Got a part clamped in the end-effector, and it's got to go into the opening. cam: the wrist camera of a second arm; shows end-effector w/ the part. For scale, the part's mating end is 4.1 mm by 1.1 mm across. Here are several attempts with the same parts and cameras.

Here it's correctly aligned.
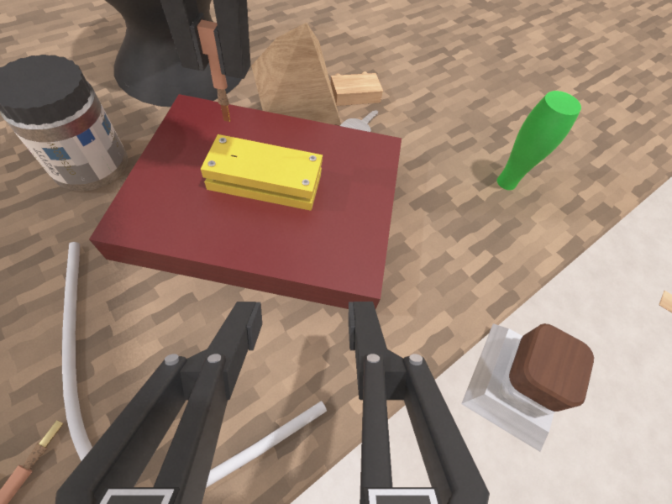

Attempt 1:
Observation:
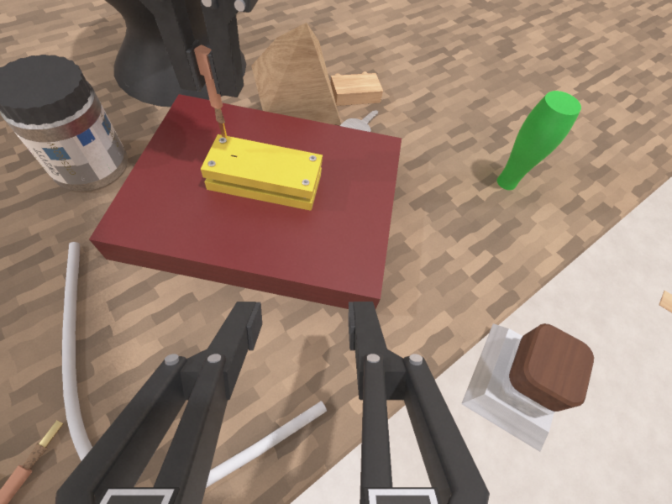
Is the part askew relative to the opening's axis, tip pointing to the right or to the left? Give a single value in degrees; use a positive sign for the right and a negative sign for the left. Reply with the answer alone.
1.3
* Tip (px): (224, 137)
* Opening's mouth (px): (234, 156)
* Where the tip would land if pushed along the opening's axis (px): (227, 150)
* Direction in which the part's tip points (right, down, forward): [-0.05, 0.55, 0.83]

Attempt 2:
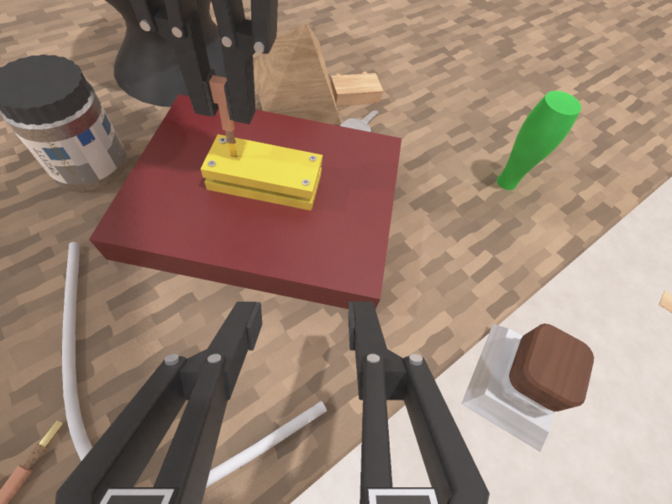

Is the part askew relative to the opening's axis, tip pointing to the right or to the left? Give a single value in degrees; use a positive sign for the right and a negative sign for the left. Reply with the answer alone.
0.1
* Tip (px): (234, 155)
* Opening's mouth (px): (234, 156)
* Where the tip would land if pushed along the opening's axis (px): (234, 156)
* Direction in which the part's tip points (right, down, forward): [-0.09, 0.51, 0.86]

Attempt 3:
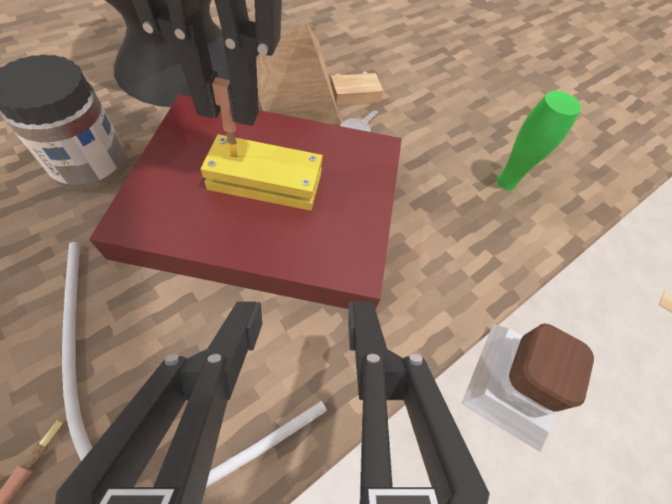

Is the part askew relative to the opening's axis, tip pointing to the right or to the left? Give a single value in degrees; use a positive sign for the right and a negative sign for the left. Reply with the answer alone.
-1.2
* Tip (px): (234, 155)
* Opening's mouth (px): (234, 156)
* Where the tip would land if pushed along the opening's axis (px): (234, 156)
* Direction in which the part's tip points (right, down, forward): [-0.12, 0.48, 0.87]

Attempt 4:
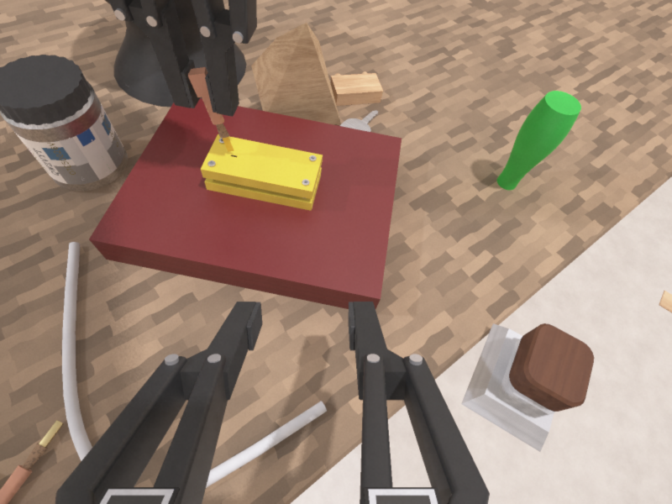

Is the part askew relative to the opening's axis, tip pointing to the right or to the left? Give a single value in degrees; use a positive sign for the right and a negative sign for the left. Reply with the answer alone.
9.6
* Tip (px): (230, 150)
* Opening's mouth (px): (234, 156)
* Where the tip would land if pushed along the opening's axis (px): (231, 154)
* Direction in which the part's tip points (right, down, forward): [0.09, 0.53, 0.84]

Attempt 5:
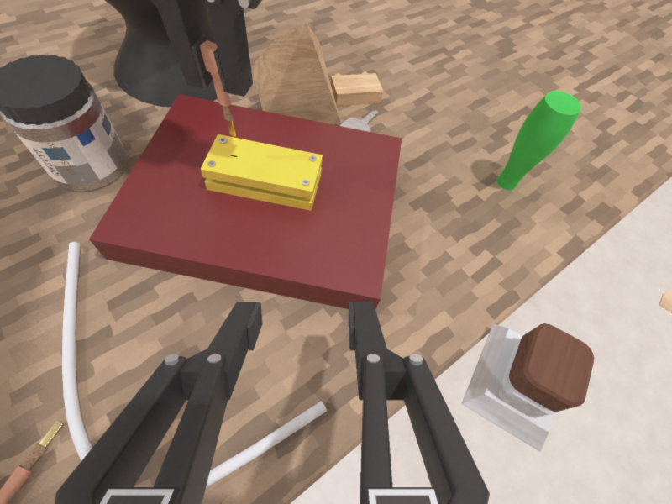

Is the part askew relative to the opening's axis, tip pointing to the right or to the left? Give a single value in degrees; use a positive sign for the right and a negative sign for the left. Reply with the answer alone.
3.2
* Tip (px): (233, 135)
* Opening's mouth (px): (234, 156)
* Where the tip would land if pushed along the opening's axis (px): (237, 156)
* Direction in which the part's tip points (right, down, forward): [-0.02, 0.53, 0.85]

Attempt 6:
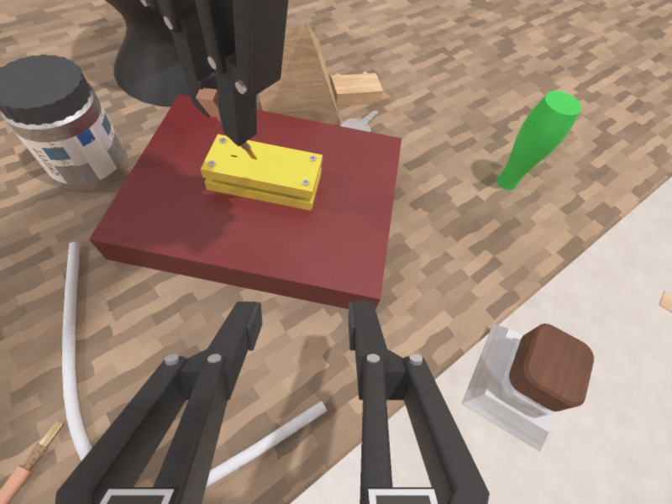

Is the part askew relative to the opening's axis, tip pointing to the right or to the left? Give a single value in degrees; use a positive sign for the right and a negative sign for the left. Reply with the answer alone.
18.5
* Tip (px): (254, 158)
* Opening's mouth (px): (234, 156)
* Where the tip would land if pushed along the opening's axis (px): (257, 182)
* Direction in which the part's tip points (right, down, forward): [0.19, 0.29, 0.94]

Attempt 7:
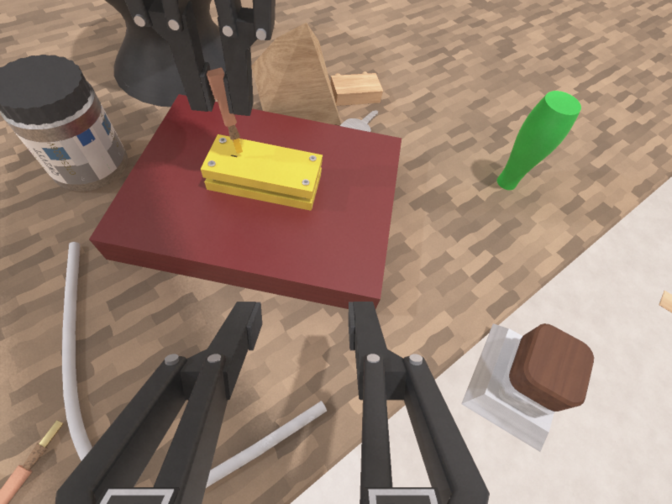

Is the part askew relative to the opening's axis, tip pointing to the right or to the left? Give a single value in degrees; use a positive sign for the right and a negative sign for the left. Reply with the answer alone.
5.7
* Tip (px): (239, 152)
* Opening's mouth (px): (234, 156)
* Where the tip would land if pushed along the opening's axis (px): (240, 156)
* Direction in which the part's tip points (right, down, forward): [0.02, 0.53, 0.85]
